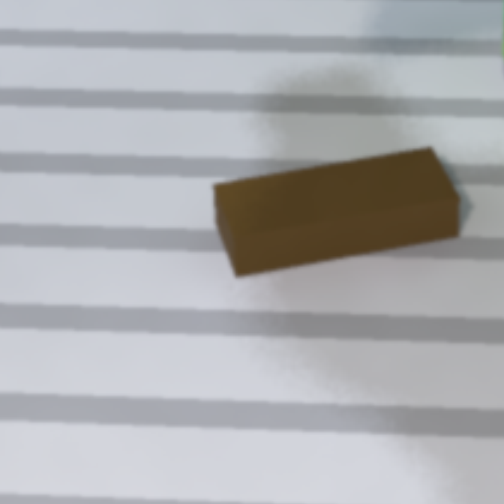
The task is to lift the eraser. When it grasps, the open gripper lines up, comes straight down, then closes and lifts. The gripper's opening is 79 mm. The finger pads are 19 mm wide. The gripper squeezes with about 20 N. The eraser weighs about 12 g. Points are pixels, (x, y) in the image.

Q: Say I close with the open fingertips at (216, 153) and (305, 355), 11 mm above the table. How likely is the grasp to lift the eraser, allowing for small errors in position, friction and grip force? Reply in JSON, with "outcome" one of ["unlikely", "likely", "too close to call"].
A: {"outcome": "too close to call"}
